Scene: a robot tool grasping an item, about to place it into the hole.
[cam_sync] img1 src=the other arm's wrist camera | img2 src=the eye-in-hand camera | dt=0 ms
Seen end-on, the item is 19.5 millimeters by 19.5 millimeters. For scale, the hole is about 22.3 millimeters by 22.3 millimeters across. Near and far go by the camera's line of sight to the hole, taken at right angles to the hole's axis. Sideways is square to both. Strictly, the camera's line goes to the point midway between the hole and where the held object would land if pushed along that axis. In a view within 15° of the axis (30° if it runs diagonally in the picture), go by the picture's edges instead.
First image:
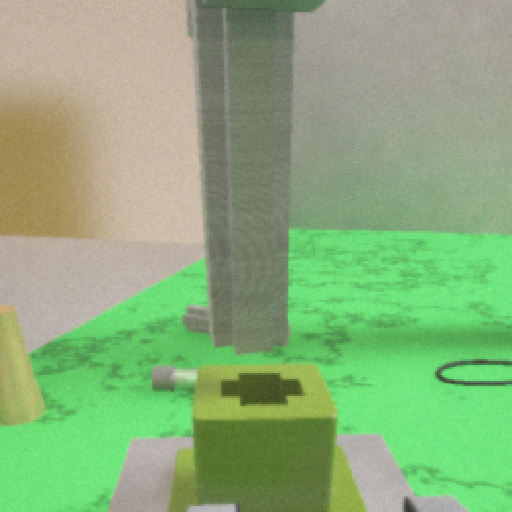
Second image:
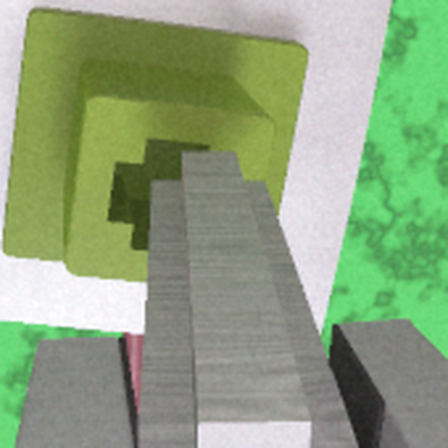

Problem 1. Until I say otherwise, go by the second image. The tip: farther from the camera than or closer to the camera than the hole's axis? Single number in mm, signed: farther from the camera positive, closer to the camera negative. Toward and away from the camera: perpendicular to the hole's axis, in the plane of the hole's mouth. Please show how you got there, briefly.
The second image: tip at (208, 205), hole at (169, 198)
The first image: tip at (247, 337), hole at (261, 387)
Let g be the gap along the axis, d the offset away from the second image's camera, and s the offset to the right in the second image
s ≈ 5.9 mm
In the second image it looks 3.6 mm out along the axis: 0.35 g + 0.94 d - 0.05 s = 3.6
In the first image it looks 13.6 mm out along the axis: 0.92 g + 0.22 d + 0.33 s = 13.6
Solving: g = 12.8 mm, d = -0.6 mm
Answer: -0.6
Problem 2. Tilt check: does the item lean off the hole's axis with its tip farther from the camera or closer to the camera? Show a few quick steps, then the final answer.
If it were straight, the item would be seen about 22° from end-on
It's seen about 18° from end-on
Its tail end leans 22 - 18 = 4° closer to the camera, so its tip points farther from the camera
Answer: farther
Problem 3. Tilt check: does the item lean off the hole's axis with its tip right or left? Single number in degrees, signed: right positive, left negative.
+5
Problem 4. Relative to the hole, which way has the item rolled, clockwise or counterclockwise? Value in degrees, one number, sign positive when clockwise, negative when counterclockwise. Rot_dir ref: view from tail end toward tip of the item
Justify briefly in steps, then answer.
Across its tip, its midline runs from (152, 205) to (263, 205)
Matched to the hole, that would run from (152, 197) to (262, 213)
So it's rolled about 9° counterclockwise
Answer: -9
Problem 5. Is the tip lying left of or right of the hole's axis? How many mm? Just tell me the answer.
5.9 mm right
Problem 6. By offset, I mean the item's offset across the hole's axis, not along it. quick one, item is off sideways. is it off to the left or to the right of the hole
to the right
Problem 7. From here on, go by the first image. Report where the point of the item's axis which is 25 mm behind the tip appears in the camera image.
(245, 244)
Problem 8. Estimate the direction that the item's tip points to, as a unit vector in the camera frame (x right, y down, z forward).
[0.01, 0.85, 0.52]
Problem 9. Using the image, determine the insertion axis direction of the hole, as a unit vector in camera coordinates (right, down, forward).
[0.00, 0.91, 0.41]
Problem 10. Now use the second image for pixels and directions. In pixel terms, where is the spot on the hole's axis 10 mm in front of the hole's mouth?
(176, 216)
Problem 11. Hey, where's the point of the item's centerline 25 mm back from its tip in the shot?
(215, 256)
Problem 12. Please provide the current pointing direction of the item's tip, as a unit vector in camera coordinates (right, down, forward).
[0.06, -0.25, 0.97]
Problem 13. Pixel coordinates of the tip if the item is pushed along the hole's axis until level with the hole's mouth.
(197, 182)
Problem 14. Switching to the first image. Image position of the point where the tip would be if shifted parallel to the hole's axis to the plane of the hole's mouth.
(247, 381)
